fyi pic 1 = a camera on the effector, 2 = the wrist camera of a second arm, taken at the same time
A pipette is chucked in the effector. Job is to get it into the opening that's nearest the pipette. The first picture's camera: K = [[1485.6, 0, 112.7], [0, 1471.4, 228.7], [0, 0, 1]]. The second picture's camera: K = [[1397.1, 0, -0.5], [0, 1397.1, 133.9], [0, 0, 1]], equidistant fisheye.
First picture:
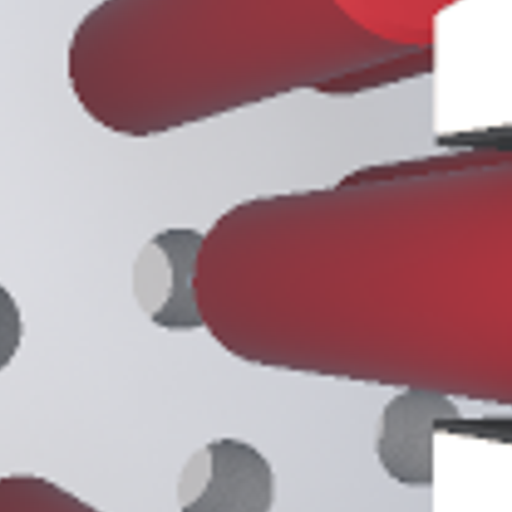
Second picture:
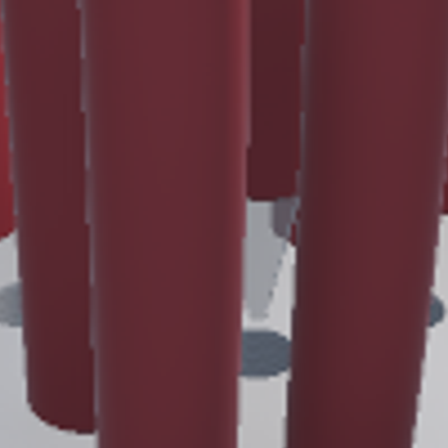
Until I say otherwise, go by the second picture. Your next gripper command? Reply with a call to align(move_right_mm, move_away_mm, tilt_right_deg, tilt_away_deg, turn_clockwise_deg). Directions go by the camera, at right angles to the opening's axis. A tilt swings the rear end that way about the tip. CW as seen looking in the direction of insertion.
align(-0.1, -0.1, 0, 0, 0)
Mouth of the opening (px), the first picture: [181, 279]
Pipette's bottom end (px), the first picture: [197, 280]
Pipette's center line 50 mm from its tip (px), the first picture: [383, 282]
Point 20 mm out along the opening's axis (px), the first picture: [237, 279]
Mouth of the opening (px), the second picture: [255, 352]
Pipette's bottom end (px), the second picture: [257, 316]
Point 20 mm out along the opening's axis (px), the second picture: [259, 237]
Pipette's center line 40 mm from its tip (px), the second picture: [264, 64]
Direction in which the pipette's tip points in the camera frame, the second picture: [0.07, 0.89, 0.46]
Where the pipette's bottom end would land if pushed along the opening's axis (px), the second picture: [255, 352]
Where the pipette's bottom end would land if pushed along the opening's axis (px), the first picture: [180, 279]
